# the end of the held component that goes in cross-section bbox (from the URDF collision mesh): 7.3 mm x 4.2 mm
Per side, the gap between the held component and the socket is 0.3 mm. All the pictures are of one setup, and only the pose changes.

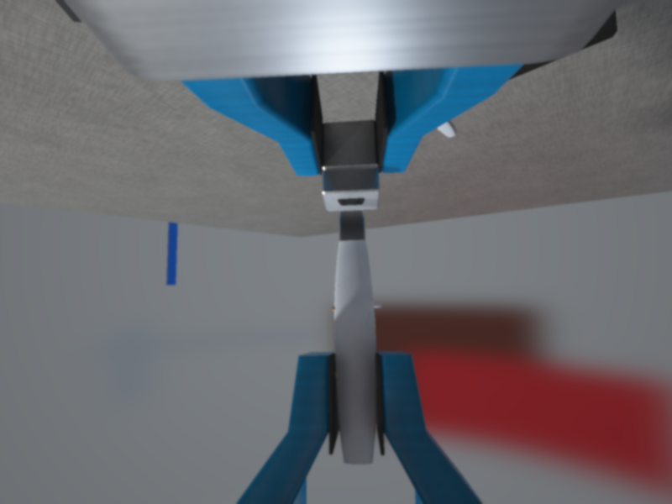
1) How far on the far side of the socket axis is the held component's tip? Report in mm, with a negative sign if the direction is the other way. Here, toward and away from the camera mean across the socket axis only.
0.0
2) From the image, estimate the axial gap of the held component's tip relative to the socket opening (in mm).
3.6 mm

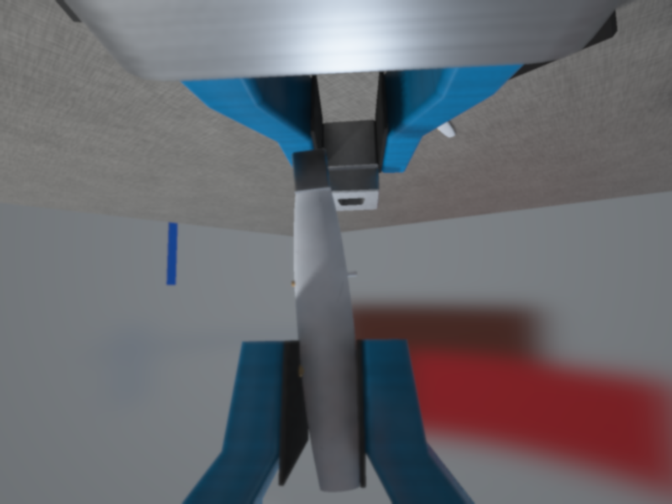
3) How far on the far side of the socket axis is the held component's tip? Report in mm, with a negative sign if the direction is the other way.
-24.6
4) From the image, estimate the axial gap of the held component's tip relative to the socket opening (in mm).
0.5 mm

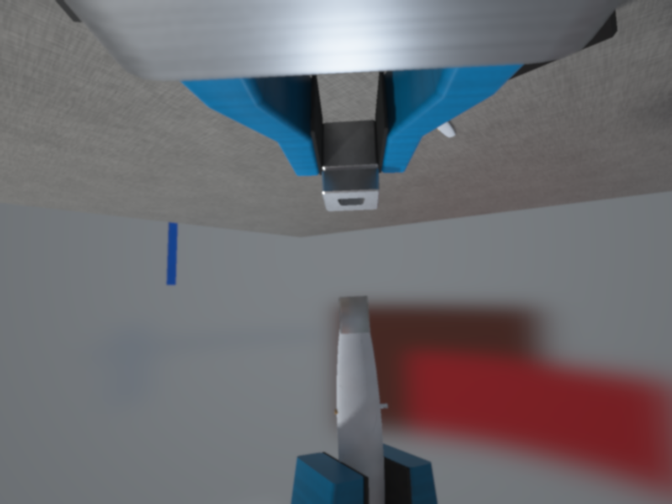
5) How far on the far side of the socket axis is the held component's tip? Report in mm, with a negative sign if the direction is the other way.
-3.9
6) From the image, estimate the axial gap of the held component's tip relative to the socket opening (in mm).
28.1 mm

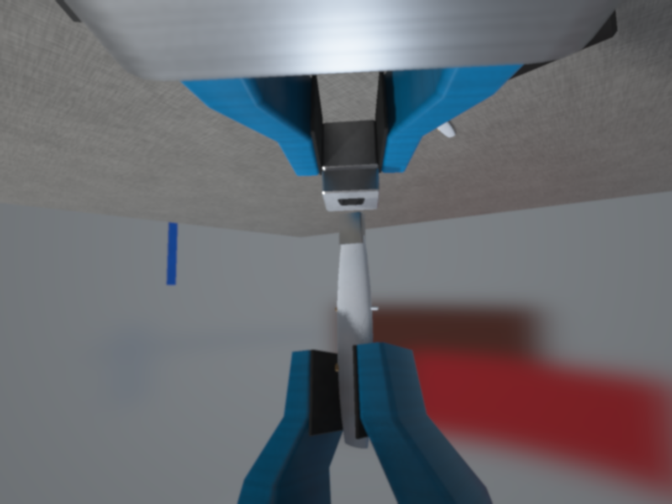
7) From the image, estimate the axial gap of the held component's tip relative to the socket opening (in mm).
3.9 mm

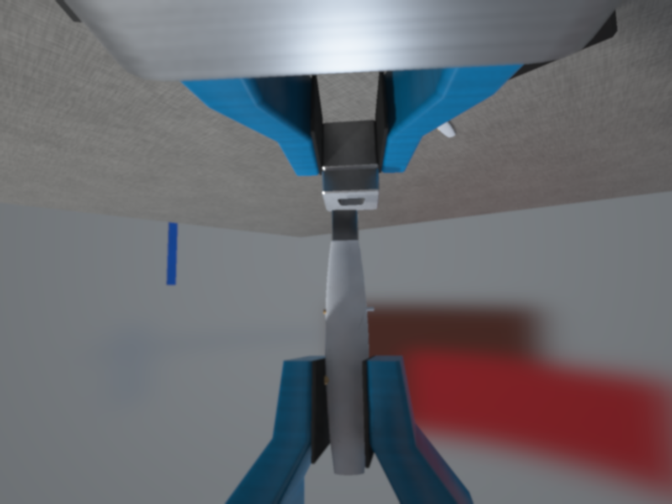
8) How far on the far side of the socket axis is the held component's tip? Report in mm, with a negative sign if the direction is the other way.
-3.0
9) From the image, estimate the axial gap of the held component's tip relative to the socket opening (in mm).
4.6 mm
